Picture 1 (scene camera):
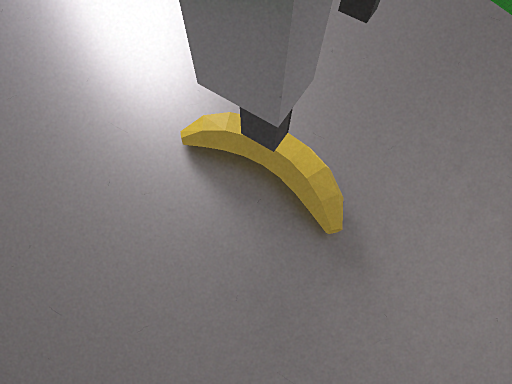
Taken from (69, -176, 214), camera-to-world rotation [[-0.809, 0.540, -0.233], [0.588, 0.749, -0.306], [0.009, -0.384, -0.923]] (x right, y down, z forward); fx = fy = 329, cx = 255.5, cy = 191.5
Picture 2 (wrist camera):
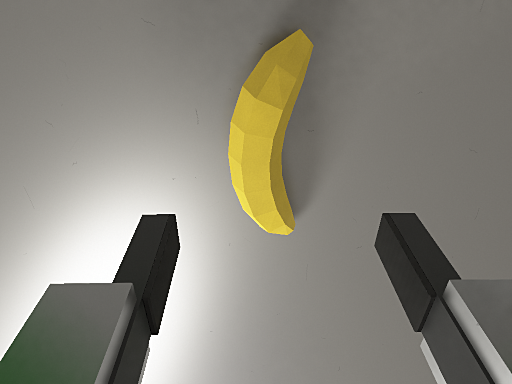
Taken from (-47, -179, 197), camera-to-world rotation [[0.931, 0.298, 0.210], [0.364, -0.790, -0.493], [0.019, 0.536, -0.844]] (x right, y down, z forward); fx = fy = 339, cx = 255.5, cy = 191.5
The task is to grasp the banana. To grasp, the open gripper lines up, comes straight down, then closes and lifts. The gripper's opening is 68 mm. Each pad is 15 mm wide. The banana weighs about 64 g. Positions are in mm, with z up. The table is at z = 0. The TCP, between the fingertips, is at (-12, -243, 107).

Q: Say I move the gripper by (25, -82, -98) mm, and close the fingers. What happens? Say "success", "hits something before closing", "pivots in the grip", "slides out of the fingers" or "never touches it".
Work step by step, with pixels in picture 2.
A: Open fingertips: (207, 237) and (301, 236)
Their height above the table: 9 mm
Way in: clear.
The fingers overlap it by 5 mm from their tips.
They meet a corner or a slope.
That's too steep for friction to hold.
Answer: slides out of the fingers

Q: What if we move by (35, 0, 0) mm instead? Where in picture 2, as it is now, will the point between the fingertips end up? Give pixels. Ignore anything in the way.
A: (367, 256)

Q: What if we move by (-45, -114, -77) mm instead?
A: (140, 264)

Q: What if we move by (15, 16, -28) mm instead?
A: (324, 166)
